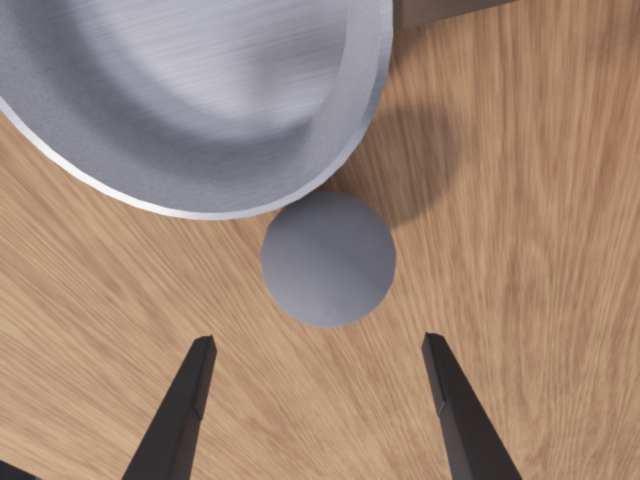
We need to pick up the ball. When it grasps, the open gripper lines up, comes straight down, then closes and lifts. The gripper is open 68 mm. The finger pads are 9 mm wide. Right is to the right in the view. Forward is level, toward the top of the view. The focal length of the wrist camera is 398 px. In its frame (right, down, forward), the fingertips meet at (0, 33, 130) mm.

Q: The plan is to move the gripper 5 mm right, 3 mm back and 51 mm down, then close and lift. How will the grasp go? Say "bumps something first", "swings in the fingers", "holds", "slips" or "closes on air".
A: holds
